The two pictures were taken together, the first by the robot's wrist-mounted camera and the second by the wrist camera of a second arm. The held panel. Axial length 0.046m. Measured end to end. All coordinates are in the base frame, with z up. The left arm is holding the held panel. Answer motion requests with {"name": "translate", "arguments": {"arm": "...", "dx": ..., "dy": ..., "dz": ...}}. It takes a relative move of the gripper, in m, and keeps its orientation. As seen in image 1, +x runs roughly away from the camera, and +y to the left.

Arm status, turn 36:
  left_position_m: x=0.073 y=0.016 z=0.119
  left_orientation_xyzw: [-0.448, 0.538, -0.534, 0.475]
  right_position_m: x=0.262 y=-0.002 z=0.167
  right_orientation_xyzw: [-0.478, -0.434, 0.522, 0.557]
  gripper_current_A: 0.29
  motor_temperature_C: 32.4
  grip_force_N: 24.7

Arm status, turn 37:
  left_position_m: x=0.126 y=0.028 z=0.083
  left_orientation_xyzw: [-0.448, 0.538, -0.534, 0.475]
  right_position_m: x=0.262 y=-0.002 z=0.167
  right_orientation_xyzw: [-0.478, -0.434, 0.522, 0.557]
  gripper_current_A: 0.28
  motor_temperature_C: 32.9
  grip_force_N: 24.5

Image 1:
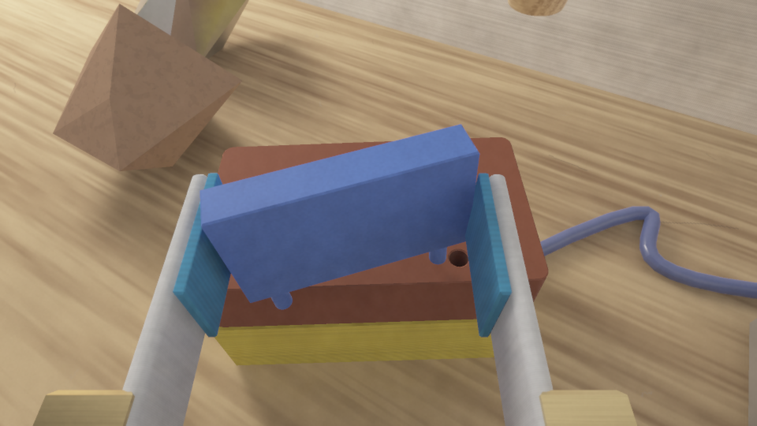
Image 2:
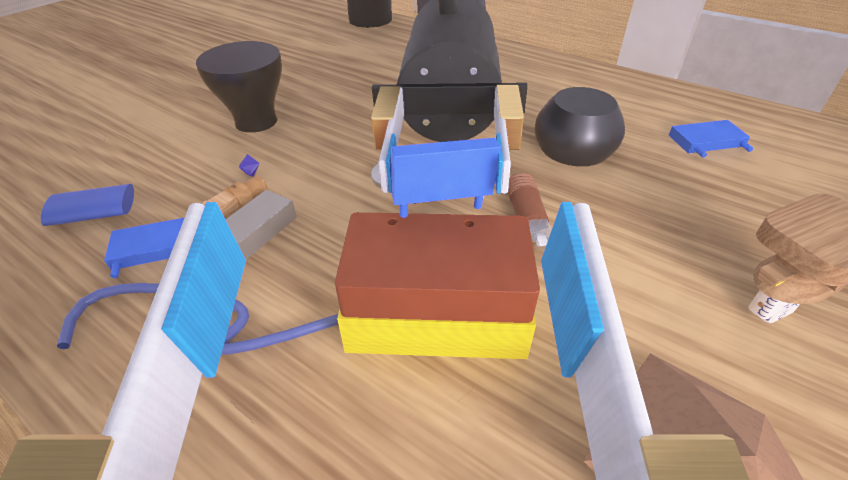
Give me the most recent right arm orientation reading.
[-0.478, -0.434, 0.522, 0.557]
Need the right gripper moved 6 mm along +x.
{"name": "translate", "arguments": {"arm": "right", "dx": 0.006, "dy": 0.000, "dz": 0.000}}
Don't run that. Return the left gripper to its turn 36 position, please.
{"name": "translate", "arguments": {"arm": "left", "dx": -0.053, "dy": -0.012, "dz": 0.036}}
